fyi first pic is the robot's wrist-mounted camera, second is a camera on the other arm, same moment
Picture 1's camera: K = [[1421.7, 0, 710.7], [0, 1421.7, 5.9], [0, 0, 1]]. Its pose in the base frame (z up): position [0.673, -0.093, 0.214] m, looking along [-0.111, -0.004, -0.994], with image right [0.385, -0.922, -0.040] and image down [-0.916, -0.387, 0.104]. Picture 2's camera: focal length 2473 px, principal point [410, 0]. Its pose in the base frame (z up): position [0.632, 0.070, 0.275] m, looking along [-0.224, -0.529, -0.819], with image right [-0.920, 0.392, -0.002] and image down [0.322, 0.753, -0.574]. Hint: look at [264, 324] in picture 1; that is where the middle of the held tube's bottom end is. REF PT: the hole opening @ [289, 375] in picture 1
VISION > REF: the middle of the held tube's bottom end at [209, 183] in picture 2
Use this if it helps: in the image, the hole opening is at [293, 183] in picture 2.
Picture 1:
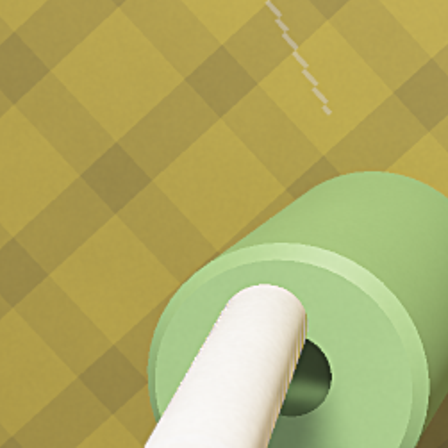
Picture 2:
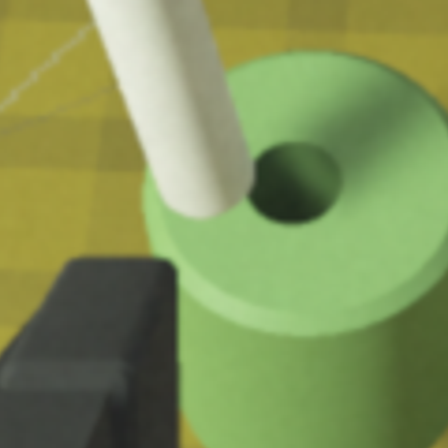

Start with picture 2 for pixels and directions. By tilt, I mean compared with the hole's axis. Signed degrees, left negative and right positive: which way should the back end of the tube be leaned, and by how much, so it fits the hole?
+8°

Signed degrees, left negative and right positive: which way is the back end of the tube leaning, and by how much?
-8°

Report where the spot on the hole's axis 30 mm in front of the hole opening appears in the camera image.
[280, 27]

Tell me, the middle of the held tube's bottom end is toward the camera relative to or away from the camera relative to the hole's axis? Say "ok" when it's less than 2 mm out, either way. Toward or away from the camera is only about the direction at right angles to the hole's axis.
Toward

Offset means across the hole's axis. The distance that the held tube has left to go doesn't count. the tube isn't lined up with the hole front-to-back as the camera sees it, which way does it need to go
back, away from the camera

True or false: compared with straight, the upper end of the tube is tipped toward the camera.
False

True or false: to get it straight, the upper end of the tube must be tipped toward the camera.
True

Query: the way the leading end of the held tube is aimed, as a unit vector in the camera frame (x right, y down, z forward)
[0.15, 0.67, 0.72]

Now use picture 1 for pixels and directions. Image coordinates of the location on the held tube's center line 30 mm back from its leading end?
[220, 420]

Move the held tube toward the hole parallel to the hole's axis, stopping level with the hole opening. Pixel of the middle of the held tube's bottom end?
[296, 295]

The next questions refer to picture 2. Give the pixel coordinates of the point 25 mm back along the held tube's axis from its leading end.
[153, 23]

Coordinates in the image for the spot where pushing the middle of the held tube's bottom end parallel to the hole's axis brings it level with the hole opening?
[216, 236]

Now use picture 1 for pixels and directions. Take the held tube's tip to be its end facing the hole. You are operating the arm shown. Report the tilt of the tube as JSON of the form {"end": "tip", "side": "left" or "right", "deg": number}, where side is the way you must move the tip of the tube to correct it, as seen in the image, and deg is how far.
{"end": "tip", "side": "right", "deg": 12}

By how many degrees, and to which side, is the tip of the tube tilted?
12° to the left
